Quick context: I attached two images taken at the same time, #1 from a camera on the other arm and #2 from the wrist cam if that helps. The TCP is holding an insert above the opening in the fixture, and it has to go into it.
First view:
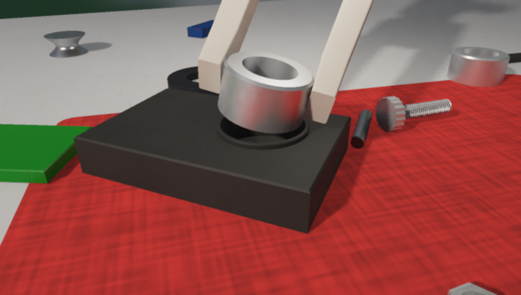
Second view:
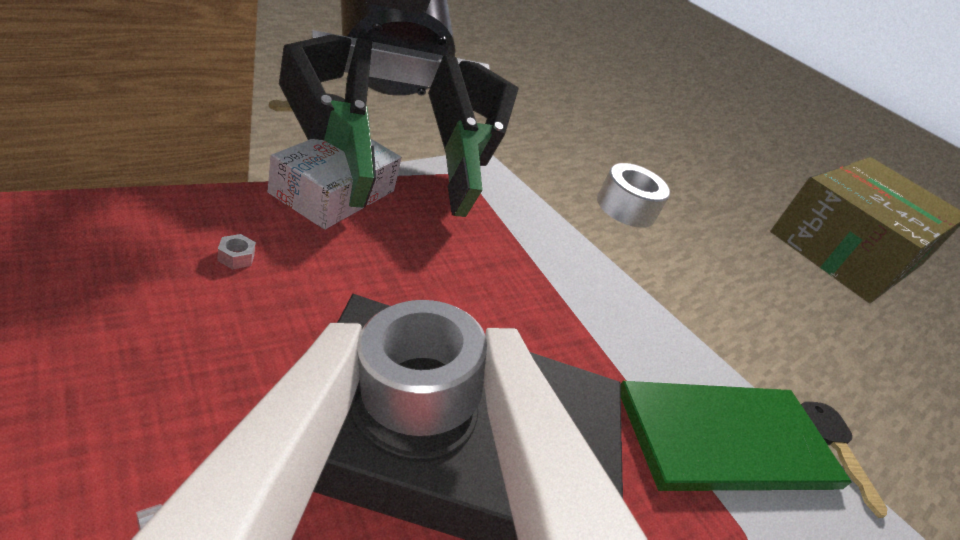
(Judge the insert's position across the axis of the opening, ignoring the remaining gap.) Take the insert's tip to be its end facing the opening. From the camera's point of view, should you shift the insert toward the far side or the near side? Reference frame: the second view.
The near side
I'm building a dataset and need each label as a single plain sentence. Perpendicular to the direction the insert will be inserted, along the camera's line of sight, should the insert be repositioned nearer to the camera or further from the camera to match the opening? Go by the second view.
It should be repositioned nearer to the camera.
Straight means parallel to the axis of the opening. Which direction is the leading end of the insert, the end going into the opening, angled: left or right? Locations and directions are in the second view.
right
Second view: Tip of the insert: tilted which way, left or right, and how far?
12° to the right
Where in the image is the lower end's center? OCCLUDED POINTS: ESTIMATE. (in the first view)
(260, 110)
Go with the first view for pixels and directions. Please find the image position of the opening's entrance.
(262, 123)
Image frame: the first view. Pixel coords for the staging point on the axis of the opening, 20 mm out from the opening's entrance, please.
(262, 80)
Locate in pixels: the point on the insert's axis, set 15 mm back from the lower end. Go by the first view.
(267, 79)
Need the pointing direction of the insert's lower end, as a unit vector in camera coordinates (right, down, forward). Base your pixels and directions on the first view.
[-0.20, 0.82, 0.53]
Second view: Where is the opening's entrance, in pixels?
(415, 399)
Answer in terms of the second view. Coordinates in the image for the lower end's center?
(422, 385)
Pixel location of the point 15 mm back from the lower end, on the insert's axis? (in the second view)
(422, 352)
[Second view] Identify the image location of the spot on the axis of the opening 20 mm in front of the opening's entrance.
(429, 358)
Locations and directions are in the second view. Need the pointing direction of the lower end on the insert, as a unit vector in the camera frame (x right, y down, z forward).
[-0.07, 0.79, 0.62]
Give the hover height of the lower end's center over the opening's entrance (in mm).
6.5 mm
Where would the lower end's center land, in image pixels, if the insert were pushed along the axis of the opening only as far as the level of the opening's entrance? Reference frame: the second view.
(417, 398)
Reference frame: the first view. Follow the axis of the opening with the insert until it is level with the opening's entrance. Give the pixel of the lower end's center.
(260, 123)
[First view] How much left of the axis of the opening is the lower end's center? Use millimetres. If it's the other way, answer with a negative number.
0.9
